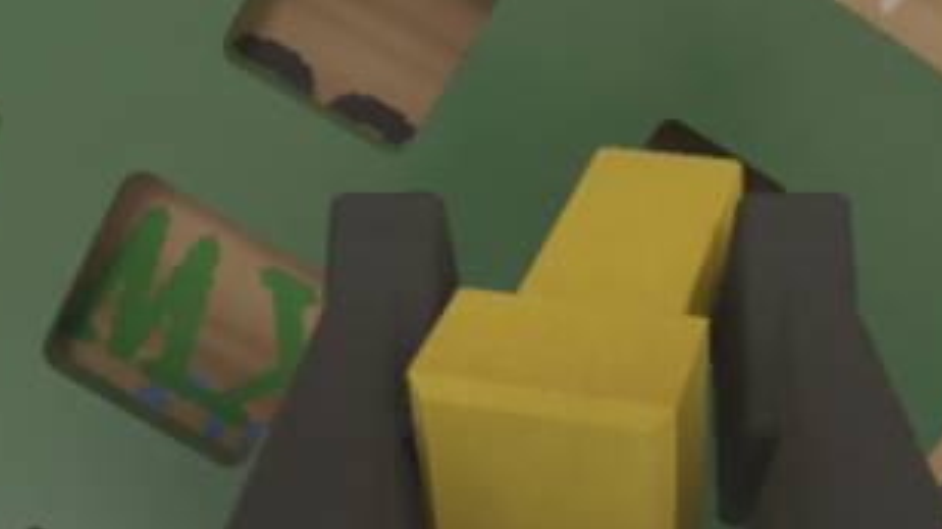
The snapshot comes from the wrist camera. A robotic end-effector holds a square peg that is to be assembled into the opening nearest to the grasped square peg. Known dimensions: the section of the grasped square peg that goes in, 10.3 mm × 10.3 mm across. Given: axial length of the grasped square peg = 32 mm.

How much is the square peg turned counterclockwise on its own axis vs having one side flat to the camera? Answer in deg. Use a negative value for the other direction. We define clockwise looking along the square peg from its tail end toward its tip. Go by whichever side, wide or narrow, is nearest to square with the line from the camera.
21
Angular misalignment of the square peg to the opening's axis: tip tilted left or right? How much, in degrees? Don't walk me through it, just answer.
right, 17°
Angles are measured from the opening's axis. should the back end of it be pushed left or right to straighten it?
right
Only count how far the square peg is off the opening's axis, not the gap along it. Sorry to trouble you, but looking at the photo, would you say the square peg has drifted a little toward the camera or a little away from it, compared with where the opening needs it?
toward
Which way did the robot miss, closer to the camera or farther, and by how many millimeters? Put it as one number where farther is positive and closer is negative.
-2.6 mm
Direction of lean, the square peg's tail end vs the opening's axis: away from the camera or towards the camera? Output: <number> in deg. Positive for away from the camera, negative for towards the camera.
9
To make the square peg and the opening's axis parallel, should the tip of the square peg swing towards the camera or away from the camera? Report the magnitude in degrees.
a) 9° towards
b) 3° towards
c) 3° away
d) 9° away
d
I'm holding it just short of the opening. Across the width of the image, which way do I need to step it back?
To the right.
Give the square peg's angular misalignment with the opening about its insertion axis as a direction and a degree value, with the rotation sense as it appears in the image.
anticlockwise 32 deg
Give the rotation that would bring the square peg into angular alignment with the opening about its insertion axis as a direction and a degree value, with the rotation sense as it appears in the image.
clockwise 32 deg
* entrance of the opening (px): (688, 215)
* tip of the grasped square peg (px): (668, 218)
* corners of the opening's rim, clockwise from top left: (666, 112), (794, 193), (709, 313), (583, 237)
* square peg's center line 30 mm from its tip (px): (551, 481)
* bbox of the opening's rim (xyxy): [583, 112, 794, 313]
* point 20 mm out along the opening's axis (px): (708, 308)
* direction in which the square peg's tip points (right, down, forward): [0.26, -0.55, 0.79]
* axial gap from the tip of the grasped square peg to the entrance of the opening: 7.8 mm
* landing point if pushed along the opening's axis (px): (663, 187)
